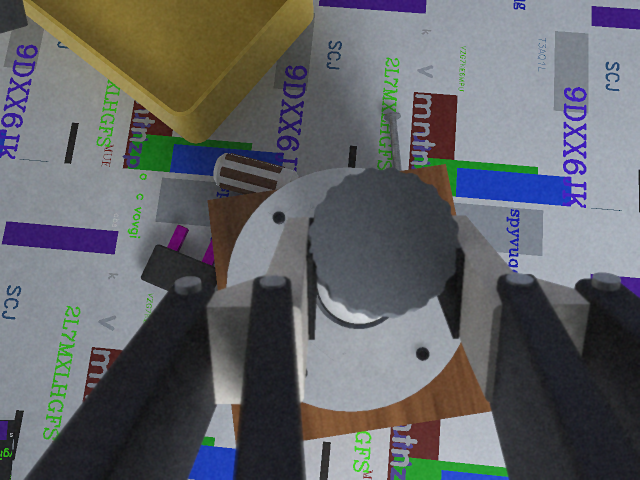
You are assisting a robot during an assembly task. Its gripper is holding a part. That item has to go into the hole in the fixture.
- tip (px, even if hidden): (358, 282)
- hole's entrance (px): (357, 282)
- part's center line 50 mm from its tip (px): (377, 251)
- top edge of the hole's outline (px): (357, 240)
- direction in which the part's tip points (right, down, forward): [-0.03, 0.21, 0.98]
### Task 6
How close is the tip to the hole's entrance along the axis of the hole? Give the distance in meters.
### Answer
Unclear when looking along the axis: roughly 0.000 to 0.013 m. A side view would help.
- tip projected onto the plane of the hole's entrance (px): (358, 283)
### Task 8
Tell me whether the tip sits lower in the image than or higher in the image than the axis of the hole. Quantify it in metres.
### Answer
lower, 0.001 m
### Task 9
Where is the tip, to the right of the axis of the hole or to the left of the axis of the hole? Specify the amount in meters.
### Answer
0.000 m
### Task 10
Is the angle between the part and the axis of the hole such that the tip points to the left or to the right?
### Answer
left
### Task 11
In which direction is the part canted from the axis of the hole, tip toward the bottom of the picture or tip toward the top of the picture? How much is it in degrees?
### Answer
0 deg
